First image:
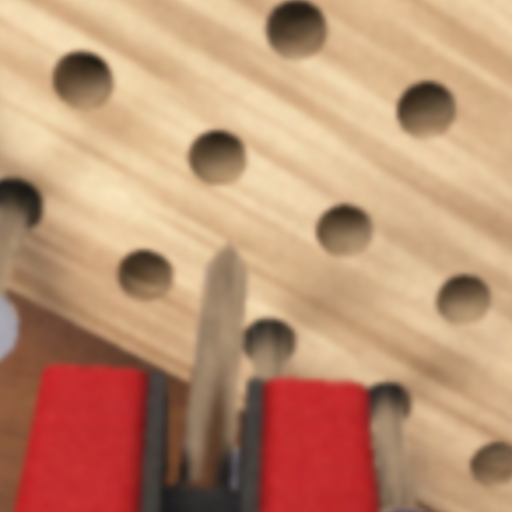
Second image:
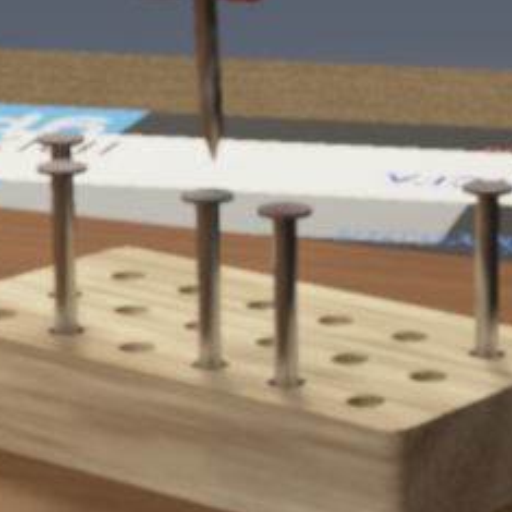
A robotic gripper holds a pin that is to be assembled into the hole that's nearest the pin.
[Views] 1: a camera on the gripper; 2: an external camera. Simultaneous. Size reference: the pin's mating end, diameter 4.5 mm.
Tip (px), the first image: (229, 243)
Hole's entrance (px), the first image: (217, 158)
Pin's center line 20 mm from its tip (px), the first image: (219, 341)
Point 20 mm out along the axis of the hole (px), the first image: (212, 223)
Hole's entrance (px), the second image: (202, 325)
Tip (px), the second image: (213, 161)
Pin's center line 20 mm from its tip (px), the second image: (208, 62)
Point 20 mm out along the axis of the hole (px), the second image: (200, 226)
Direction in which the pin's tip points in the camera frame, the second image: [0.01, 0.96, 0.28]
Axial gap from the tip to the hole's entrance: 32.3 mm
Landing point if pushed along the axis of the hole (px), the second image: (216, 321)
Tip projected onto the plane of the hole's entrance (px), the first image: (235, 134)
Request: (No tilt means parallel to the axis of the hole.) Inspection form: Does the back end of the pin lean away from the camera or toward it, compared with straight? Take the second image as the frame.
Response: The back end leans 3° toward the camera.
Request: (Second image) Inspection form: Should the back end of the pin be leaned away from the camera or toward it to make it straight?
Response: The back end should be leaned 3° away from the camera.
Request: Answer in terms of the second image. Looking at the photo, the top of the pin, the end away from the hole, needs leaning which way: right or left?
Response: right
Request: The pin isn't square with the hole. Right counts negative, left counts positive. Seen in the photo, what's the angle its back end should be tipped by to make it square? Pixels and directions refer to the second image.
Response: -2°
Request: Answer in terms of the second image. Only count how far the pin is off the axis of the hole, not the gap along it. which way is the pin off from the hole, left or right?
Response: right
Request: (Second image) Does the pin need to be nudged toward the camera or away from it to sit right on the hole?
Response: Toward it
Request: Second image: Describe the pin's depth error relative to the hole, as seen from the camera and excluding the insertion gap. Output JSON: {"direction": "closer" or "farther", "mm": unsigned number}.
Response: {"direction": "farther", "mm": 2.6}
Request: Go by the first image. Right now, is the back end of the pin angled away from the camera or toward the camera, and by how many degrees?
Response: Away from the camera, 3 degrees
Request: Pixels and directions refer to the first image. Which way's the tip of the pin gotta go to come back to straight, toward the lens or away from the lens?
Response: Away
